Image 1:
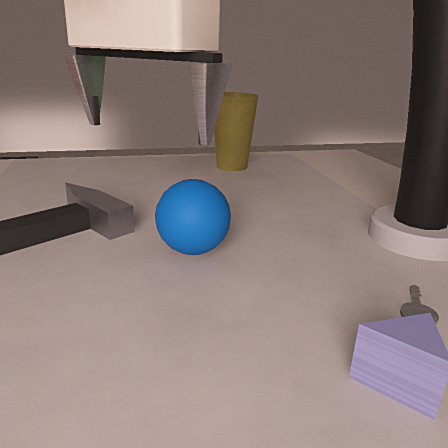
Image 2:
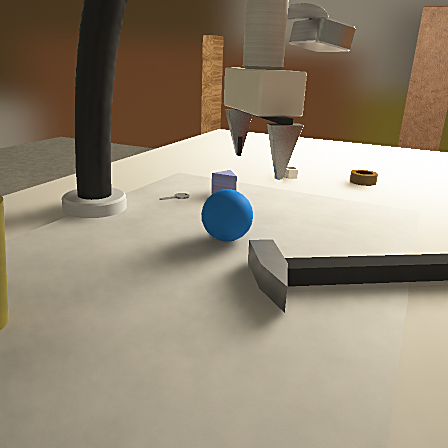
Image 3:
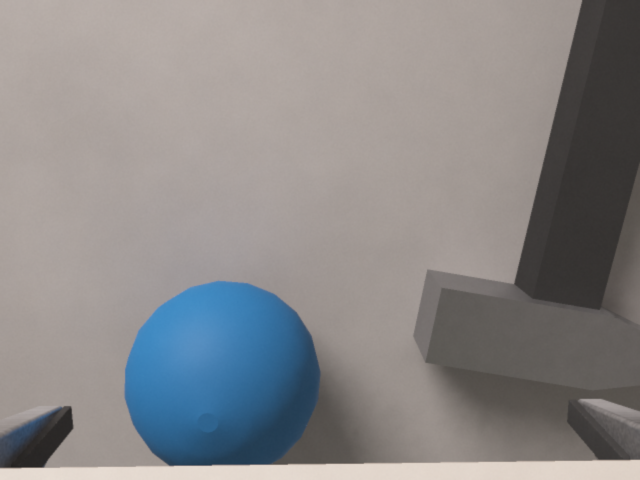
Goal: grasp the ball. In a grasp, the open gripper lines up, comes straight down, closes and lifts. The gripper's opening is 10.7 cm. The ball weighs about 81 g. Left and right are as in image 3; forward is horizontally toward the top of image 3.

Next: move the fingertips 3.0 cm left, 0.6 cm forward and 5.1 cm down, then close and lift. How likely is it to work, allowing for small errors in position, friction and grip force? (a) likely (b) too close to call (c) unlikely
c
